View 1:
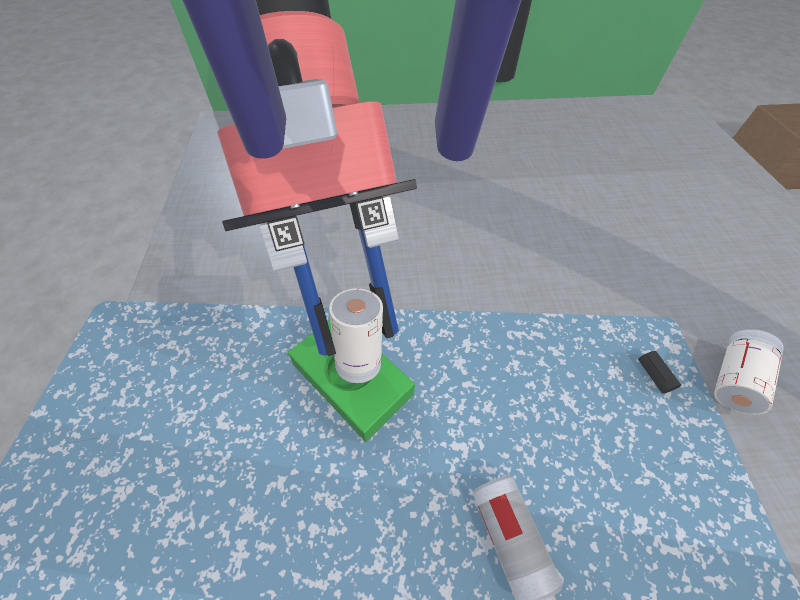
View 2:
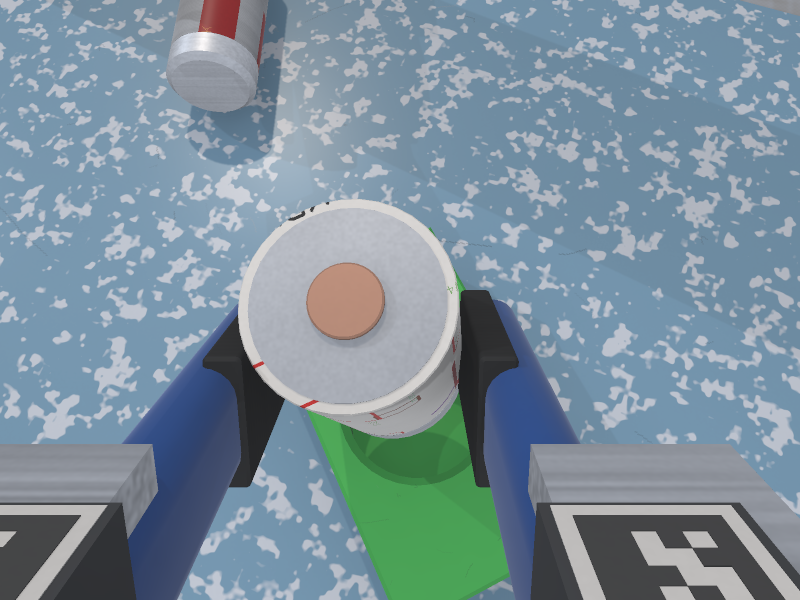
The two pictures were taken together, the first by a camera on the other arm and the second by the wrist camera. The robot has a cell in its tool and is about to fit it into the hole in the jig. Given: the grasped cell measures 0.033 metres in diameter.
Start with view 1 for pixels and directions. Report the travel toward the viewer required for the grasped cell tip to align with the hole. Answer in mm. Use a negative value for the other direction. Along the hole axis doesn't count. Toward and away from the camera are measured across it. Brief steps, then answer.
View 1: leading end at (358, 364), hole at (350, 366)
View 2: leading end at (393, 367), hole at (416, 405)
Let g be the gap along the axis, d the offset away from view 1's camera, and s the offset to the right in view 1
s ≈ 6.3 mm
In view 1 it looks 0.6 mm out along the axis: 0.44 g + 0.9 d - 0.02 s = 0.6
In view 2 it looks 8.4 mm out along the axis: 0.23 g - 0.97 d + 0.03 s = 8.4
Solving: g = 12.8 mm, d = -5.4 mm
Final answer: -5.4
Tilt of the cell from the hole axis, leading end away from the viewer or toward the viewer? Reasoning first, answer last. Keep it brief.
Leading end at (358, 364)
50 mm back along its center line: (356, 318)
If it were straight, that would be at (352, 328)
The difference has a component of 9.5 px away from the viewer
At about 1.34 px/mm, that's 9.5 / 1.34 = 7.1 mm
Its top leans asin(7.1 / 50) = 8° that way, so its leading end points toward the viewer
Final answer: Toward
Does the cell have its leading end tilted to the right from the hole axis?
No
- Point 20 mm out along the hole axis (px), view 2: (417, 384)
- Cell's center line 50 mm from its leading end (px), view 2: (358, 319)
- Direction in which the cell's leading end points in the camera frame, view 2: [0.10, 0.26, 0.96]
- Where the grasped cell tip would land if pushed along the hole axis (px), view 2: (393, 381)
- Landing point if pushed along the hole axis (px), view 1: (359, 371)
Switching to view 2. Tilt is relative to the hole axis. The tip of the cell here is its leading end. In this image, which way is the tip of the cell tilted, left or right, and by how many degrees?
Right, 5 degrees
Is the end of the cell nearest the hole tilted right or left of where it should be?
right
